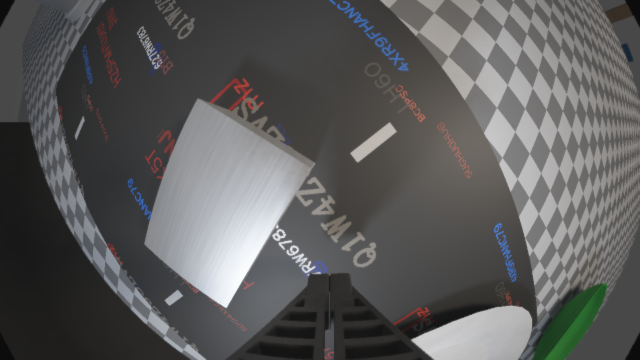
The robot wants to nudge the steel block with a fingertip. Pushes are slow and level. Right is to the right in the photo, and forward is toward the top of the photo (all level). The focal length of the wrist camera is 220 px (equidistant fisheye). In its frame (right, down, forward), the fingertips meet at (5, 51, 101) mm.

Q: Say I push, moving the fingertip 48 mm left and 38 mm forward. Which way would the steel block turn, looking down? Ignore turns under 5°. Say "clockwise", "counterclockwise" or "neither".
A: counterclockwise

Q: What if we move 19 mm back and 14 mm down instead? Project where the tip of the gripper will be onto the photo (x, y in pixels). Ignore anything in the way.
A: (328, 294)

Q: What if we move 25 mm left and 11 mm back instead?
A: (282, 298)

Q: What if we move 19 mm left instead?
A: (290, 281)

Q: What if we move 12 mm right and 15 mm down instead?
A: (350, 268)
